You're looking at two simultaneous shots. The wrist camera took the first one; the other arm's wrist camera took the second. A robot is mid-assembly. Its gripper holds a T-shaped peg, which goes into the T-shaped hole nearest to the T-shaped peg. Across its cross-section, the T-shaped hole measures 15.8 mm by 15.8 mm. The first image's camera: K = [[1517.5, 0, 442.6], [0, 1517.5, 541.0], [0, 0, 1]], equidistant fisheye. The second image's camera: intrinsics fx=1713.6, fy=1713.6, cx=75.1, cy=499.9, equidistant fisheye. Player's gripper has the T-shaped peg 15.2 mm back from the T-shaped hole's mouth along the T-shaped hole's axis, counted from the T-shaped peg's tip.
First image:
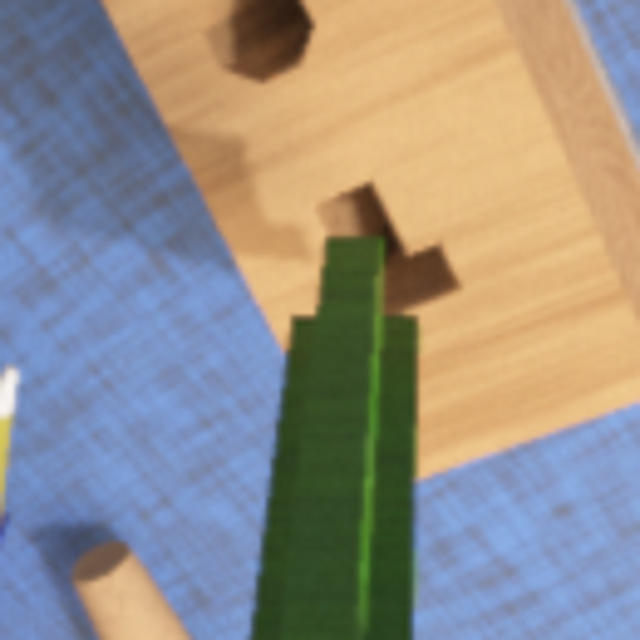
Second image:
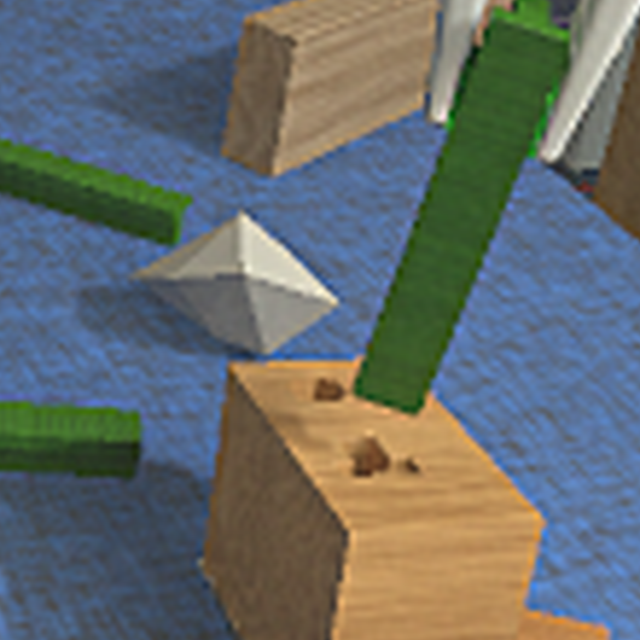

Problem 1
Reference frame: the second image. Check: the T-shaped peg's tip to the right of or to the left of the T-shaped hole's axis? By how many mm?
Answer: Right, 1.5 mm
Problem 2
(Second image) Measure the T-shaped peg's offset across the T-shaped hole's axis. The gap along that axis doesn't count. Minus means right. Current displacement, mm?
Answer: -1.5 mm
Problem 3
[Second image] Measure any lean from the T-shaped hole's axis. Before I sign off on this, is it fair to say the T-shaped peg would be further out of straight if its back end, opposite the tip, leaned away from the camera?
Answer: No
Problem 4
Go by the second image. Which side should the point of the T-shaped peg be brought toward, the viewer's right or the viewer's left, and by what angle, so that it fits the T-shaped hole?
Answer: The viewer's right, 10°
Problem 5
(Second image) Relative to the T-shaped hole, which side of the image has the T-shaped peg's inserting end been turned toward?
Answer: Left
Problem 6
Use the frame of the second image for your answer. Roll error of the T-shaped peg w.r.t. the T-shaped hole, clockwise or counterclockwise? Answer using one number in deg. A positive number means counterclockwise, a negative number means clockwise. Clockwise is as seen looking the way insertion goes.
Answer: -26
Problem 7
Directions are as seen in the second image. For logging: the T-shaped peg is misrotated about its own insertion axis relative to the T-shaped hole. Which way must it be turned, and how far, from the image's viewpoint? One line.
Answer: counterclockwise 26 degrees
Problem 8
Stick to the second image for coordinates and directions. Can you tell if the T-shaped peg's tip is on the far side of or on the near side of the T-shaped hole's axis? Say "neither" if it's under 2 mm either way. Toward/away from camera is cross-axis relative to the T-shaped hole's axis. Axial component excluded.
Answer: neither
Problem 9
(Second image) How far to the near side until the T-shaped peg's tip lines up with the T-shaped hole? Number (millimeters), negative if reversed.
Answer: 0.9
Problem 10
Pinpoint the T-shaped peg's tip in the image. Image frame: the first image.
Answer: [354, 290]
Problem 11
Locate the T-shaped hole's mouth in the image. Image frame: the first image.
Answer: [370, 253]
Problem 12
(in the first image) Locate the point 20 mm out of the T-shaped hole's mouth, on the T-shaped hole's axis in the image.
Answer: [331, 311]
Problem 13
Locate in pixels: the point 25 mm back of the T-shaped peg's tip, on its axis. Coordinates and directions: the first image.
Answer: [342, 436]
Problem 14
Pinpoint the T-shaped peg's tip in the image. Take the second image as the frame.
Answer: [388, 385]
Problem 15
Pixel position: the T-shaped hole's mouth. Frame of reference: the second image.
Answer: [368, 454]
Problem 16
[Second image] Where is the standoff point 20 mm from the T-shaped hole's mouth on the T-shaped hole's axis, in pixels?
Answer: [384, 364]
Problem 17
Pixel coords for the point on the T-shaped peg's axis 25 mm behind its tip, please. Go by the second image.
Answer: [426, 288]
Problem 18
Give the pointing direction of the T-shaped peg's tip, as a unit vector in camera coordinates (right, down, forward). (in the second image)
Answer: [-0.18, 0.69, 0.70]
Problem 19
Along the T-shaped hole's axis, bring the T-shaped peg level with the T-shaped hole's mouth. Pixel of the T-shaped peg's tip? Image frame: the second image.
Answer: [376, 454]
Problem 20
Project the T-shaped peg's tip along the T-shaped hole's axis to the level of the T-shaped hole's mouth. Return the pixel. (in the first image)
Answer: [382, 247]
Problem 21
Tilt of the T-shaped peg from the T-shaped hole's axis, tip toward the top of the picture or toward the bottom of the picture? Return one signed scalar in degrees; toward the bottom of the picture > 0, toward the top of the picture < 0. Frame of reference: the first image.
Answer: -14
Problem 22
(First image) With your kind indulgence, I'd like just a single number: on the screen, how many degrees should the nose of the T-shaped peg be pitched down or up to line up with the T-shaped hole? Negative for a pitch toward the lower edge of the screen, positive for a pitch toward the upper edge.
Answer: -14°
